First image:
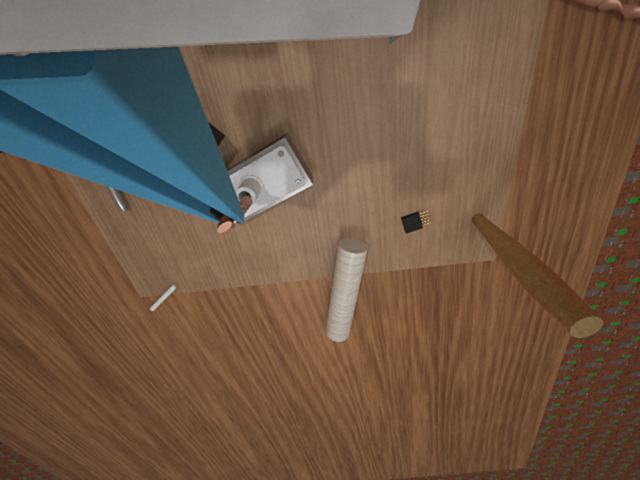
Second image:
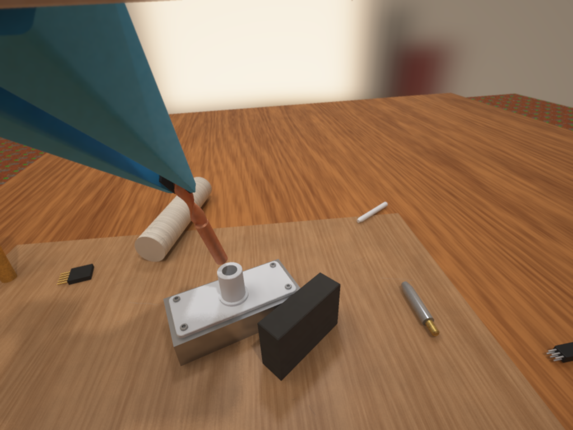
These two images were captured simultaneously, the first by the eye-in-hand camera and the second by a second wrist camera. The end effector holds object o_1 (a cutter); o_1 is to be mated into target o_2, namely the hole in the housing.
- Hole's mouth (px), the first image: (245, 197)
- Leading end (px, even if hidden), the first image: (247, 201)
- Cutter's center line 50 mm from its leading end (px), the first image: (236, 213)
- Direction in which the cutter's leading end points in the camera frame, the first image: [-0.13, -0.29, 0.95]
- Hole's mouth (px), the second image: (229, 270)
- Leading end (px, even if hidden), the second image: (222, 260)
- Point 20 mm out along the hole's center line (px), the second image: (225, 247)
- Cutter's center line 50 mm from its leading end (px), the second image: (193, 209)
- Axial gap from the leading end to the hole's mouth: 9.2 mm
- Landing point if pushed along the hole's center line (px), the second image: (223, 270)
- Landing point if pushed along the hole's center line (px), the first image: (249, 196)
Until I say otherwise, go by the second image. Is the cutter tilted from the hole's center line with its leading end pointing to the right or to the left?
Right
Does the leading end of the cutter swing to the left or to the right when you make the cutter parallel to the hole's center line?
Left
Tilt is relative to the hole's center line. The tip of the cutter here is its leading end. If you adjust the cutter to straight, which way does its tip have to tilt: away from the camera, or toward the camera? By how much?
Toward the camera, 11 degrees
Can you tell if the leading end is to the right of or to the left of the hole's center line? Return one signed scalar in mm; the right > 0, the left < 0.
-3.8
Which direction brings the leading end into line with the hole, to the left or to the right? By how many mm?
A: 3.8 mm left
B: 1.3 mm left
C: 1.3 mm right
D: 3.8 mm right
D
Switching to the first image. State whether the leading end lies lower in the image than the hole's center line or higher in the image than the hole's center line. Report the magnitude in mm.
Higher, 0.3 mm
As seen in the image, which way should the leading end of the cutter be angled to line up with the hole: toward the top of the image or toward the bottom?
top
